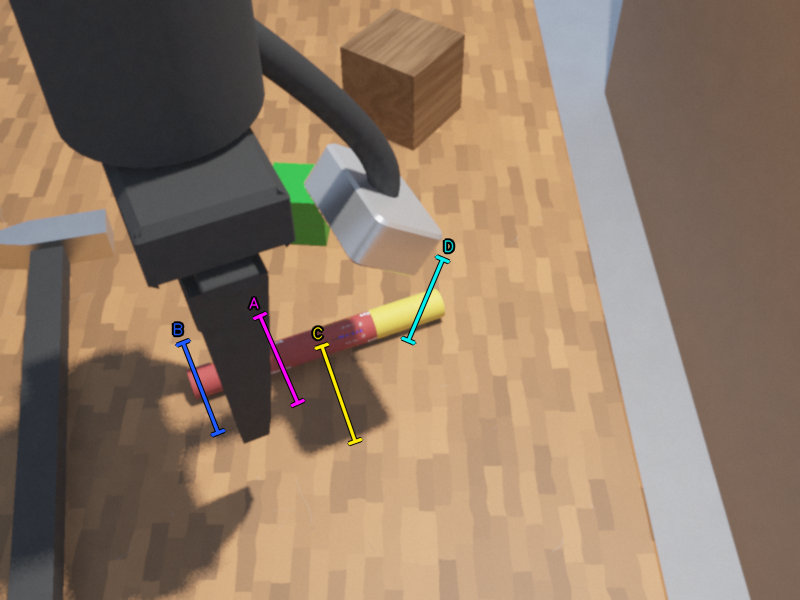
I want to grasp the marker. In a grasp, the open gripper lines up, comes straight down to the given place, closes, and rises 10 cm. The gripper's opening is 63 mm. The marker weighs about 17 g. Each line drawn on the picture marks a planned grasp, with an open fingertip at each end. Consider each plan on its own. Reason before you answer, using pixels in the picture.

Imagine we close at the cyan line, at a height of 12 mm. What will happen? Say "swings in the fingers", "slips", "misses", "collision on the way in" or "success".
Open fingertips: (408, 340) and (442, 259)
Way in: clear.
The fingers overlap it by 4 mm from their tips.
They meet a corner or a slope.
That's too steep for friction to hold.
Answer: slips

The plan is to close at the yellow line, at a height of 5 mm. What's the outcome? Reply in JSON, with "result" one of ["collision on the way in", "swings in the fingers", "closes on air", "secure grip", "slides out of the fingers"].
Open fingertips: (321, 346) and (355, 441)
Way in: a finger hits the marker at (311, 335).
Answer: {"result": "collision on the way in"}
